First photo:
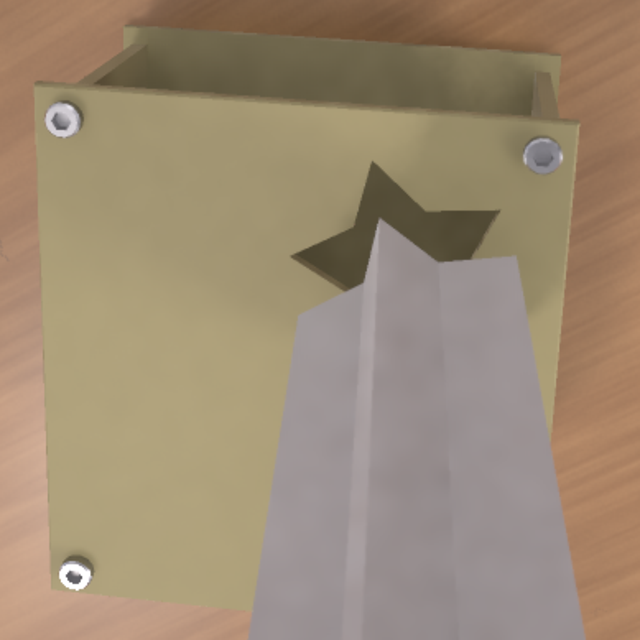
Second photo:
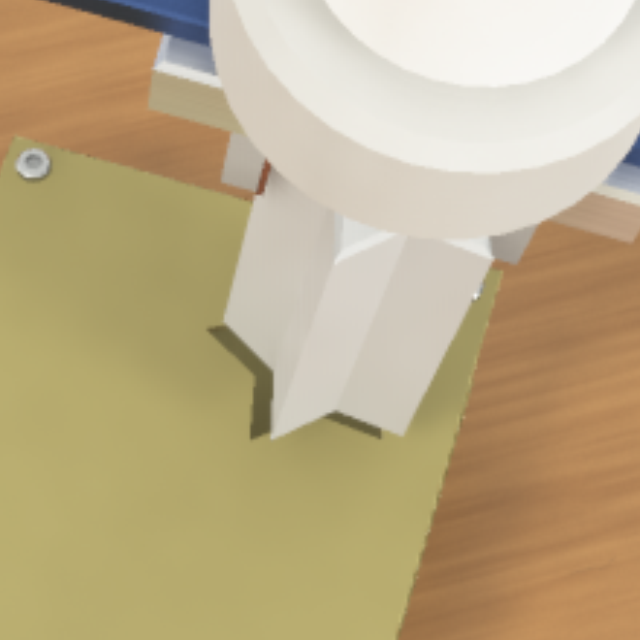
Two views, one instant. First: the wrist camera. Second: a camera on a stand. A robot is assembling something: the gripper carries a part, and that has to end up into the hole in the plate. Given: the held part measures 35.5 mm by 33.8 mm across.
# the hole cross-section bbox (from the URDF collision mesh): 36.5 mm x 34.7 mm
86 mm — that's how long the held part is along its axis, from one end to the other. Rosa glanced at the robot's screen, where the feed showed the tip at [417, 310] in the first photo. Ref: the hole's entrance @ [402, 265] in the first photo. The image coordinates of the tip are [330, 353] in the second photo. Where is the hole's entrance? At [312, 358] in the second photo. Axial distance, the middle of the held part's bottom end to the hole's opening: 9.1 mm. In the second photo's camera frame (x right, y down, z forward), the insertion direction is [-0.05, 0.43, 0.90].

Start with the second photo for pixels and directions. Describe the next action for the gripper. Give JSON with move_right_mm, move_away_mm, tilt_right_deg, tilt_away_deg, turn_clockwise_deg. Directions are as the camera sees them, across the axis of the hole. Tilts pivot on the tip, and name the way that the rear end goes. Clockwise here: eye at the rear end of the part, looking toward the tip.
{"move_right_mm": -2.8, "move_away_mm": 3.3, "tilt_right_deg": -4, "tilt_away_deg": 9, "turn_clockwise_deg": 2}
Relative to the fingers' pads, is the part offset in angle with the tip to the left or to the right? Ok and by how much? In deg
0 deg
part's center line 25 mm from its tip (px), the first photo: [419, 429]
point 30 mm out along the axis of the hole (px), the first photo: [384, 366]
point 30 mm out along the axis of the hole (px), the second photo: [325, 271]
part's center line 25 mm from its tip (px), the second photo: [349, 303]
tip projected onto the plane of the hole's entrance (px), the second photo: [326, 378]
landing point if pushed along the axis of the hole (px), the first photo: [420, 283]
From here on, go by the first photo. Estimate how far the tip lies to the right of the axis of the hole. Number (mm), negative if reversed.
+3.5
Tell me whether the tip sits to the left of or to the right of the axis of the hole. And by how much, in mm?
3.5 mm right
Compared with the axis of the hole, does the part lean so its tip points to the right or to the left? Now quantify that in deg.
6 deg left
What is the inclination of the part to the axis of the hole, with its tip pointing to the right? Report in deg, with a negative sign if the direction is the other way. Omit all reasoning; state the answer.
-6
